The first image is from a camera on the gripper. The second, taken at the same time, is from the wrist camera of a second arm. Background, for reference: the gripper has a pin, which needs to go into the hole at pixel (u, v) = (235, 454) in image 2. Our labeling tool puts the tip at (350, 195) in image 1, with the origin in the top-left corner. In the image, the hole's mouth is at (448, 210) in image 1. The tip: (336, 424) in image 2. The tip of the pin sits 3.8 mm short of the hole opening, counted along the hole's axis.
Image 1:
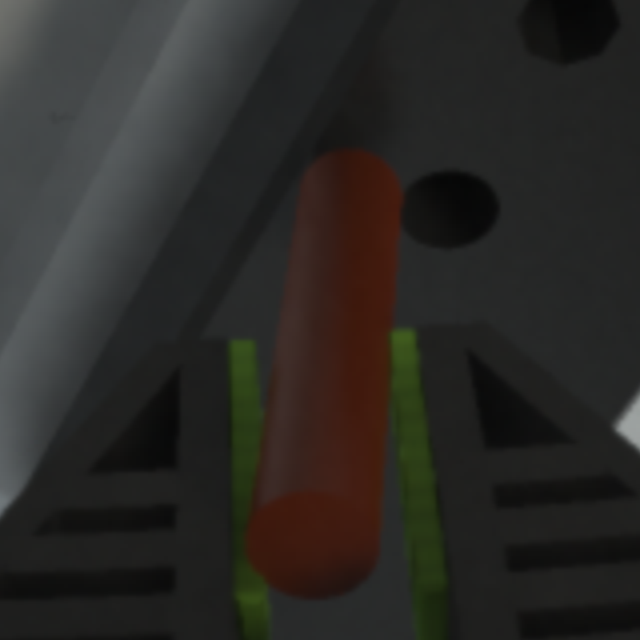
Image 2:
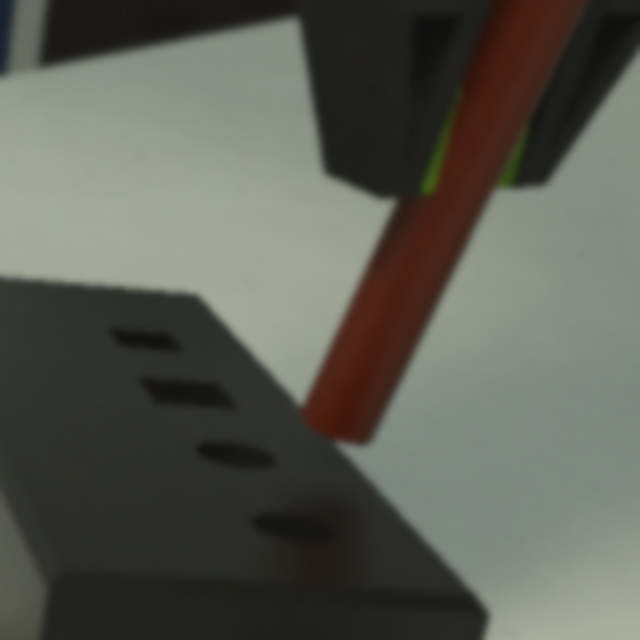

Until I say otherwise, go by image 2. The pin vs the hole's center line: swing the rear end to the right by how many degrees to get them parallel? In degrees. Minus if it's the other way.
-12
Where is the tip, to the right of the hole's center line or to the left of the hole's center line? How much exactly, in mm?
Right, 9 mm
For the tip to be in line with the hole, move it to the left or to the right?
Left
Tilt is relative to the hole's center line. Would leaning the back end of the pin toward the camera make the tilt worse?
Yes
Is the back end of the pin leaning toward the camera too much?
Yes
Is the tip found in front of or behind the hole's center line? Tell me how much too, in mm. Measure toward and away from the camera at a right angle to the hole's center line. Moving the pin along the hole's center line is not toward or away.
Behind, 2 mm
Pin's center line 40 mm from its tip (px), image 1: (317, 501)
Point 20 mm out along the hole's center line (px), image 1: (465, 395)
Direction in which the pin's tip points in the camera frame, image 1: [0.06, -0.27, 0.96]
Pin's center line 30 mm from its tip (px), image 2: (488, 101)
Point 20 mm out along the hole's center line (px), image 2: (279, 231)
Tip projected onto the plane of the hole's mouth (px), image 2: (328, 464)
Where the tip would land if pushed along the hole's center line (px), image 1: (349, 162)
